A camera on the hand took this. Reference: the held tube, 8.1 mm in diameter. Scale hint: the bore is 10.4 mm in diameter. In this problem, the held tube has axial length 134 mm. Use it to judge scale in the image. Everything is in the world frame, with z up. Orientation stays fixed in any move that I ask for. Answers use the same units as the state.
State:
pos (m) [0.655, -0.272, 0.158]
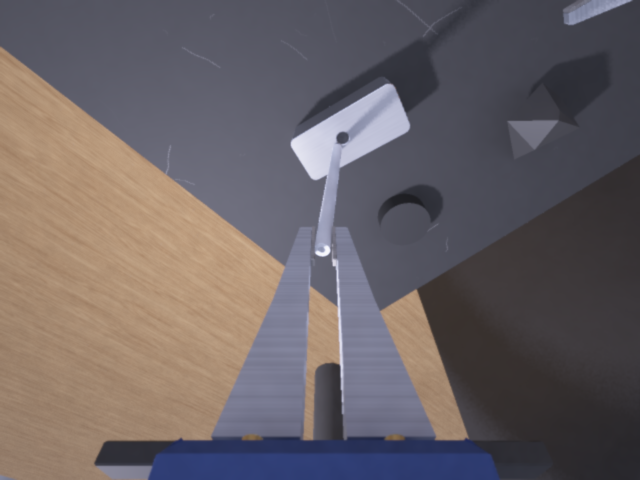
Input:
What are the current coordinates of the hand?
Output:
[0.655, -0.272, 0.158]

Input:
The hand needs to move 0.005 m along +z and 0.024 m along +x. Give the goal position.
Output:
[0.679, -0.272, 0.163]
